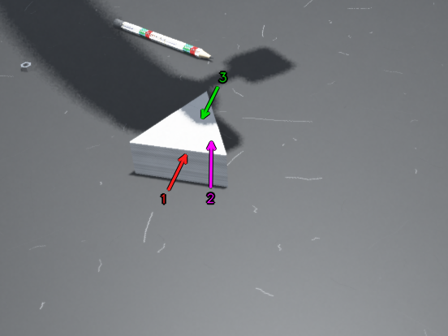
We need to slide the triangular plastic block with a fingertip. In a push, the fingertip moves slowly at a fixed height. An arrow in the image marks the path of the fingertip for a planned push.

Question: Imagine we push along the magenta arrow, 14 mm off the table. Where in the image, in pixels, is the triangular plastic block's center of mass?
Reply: [189, 143]

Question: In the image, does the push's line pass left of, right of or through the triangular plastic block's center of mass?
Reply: Right of it

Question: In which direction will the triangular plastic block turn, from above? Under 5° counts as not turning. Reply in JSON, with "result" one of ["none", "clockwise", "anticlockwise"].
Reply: {"result": "anticlockwise"}
